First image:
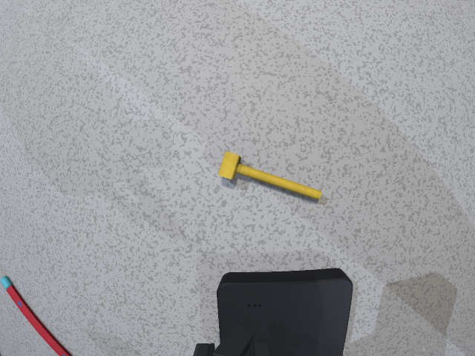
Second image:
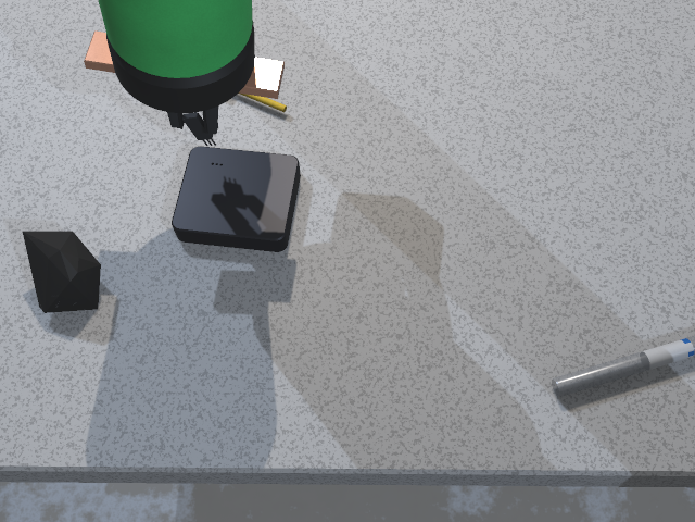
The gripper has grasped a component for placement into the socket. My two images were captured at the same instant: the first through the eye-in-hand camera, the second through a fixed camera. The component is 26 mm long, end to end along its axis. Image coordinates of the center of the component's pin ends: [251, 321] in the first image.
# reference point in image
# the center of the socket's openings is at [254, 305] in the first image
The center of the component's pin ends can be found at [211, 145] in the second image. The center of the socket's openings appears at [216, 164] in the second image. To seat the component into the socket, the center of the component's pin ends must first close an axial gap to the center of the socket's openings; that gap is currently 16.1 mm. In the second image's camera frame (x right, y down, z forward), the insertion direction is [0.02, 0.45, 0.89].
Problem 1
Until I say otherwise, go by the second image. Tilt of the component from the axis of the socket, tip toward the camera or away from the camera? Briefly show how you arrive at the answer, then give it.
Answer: Tip at [211, 145]
20 mm back along its center line: [195, 122]
If it were straight, that would be at [205, 123]
The difference has a component of 3.8 px away from the camera
At about 1.51 px/mm, that's 3.8 / 1.51 = 2.5 mm
Its tail end leans asin(2.5 / 20) = 7° that way, so its tip points toward the camera
Final answer: toward
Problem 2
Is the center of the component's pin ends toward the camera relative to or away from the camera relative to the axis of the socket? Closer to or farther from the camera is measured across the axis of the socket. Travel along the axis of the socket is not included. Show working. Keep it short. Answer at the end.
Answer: The second image: tip at [211, 145], socket at [216, 164]
The first image: tip at [251, 321], socket at [254, 305]
Let g be the gap along the axis, d the offset away from the second image's camera, and s the offset to the right in the second image
s ≈ 0.1 mm
In the second image it looks 10.9 mm out along the axis: 0.58 g + 0.82 d = 10.9
In the first image it looks 6.5 mm out along the axis: 0.5 g - 0.76 d - 0.41 s = 6.5
Solving: g = 16.0 mm, d = 1.9 mm
Final answer: away
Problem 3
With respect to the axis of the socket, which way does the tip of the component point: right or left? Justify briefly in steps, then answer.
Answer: Tip at [211, 145]
20 mm back along its center line: [195, 122]
If it were straight, that would be at [205, 123]
The difference has a component of 9.5 px left
At about 1.9 px/mm, that's 9.5 / 1.9 = 5.0 mm
Its tail end leans asin(5.0 / 20) = 14° that way, so its tip points right
Final answer: right
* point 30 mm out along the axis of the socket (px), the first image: [252, 345]
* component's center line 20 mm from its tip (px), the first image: [232, 349]
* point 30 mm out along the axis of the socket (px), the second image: [207, 132]
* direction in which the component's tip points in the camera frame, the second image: [0.30, 0.47, 0.83]
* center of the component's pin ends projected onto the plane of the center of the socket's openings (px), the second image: [216, 161]
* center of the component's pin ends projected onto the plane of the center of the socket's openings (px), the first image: [253, 302]
